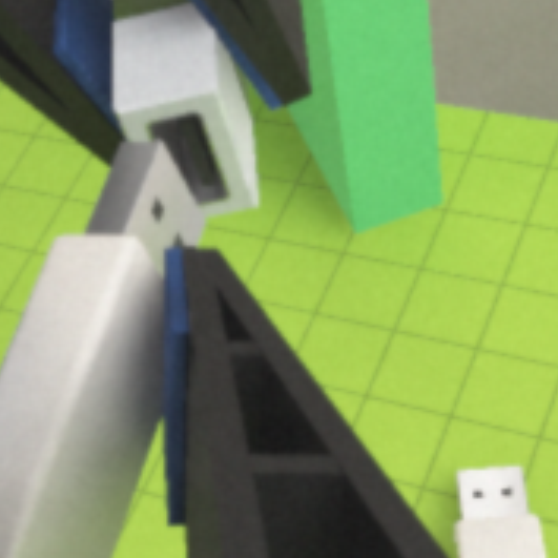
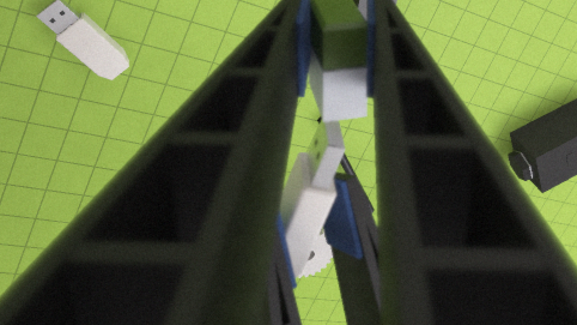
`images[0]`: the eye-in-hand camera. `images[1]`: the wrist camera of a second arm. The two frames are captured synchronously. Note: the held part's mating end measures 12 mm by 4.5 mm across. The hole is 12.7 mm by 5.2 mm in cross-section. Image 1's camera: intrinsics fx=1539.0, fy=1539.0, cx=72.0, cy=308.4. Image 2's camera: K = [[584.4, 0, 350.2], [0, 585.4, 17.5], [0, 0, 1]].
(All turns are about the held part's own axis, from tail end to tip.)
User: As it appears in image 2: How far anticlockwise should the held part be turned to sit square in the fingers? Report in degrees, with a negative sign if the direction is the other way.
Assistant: 24

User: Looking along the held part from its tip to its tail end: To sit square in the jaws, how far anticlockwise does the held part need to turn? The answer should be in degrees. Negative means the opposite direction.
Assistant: 24

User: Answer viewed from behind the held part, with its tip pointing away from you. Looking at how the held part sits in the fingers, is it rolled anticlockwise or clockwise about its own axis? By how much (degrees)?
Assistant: Anticlockwise, 24 degrees
